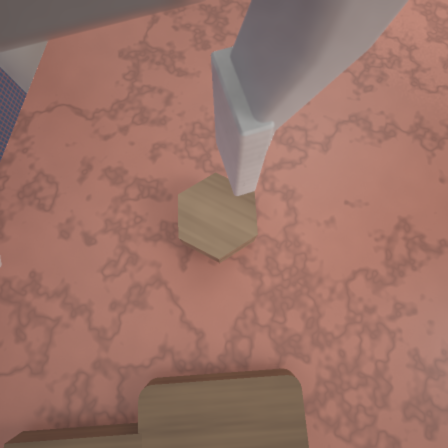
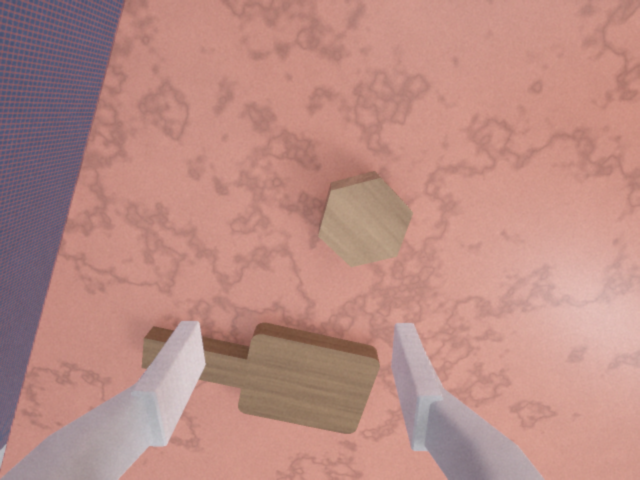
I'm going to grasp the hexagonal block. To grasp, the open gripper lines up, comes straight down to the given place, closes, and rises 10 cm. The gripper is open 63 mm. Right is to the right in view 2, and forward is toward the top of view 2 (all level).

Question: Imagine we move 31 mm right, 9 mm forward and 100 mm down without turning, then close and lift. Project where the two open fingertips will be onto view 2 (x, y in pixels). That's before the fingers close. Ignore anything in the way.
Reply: (309, 225) and (416, 226)

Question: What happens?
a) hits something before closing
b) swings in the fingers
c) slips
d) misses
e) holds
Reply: e

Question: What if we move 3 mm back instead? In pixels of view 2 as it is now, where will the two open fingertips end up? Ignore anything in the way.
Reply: (203, 349) and (392, 352)

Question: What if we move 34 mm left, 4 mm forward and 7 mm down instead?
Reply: (112, 321) and (292, 323)

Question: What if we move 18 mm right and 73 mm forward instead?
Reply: (238, 110) and (483, 109)

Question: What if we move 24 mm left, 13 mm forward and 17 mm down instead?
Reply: (149, 285) and (319, 286)

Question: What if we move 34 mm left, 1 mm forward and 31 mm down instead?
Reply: (146, 294) and (296, 296)

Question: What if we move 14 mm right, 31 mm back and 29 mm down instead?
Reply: (264, 361) and (407, 363)
